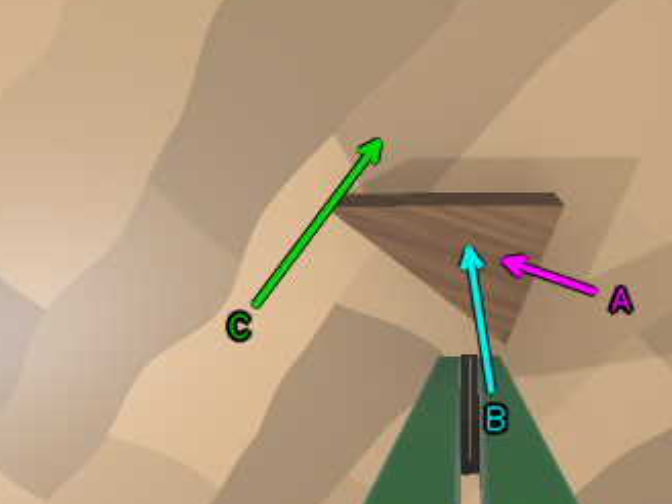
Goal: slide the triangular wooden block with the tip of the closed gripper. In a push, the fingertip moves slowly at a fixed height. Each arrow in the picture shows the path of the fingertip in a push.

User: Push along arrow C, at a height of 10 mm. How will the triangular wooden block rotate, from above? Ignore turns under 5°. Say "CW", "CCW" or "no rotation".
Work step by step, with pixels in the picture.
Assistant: The push goes from (255, 304) to (377, 142).
In the picture, it goes mostly up.
The center of mass is at (466, 246).
The push's line passes left of the center of mass.
Pushing up, left of the center of mass, turns it clockwise.
Answer: CW
